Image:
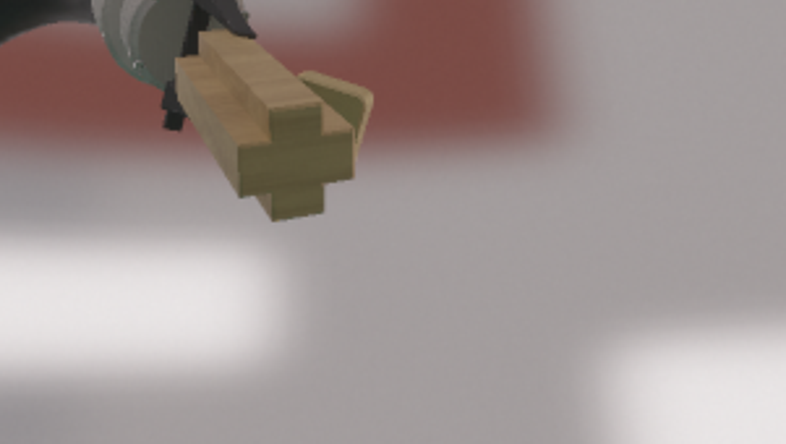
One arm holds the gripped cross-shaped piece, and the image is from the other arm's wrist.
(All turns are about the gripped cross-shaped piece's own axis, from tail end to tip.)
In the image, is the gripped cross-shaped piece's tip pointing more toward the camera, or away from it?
Toward
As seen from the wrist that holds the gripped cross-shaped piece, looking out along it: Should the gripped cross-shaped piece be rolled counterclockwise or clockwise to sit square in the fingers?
Counterclockwise
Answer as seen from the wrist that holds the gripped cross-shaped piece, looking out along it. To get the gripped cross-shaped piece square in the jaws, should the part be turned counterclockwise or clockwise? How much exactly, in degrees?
Counterclockwise, 17°
